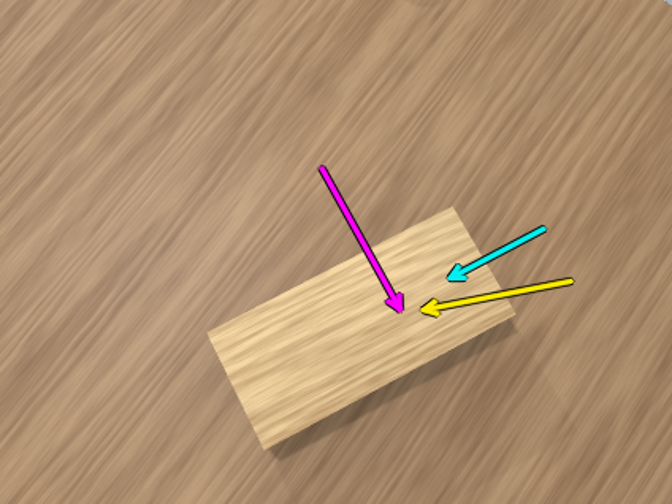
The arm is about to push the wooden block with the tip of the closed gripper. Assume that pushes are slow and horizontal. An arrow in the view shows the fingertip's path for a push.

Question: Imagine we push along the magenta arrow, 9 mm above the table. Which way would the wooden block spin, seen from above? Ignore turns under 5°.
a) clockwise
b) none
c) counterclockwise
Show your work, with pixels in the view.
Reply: The push goes from (321, 168) to (399, 309).
In the view, it goes mostly down.
The center of mass is at (358, 326).
The push's line passes right of the center of mass.
Pushing down, right of the center of mass, turns it clockwise.
Answer: a
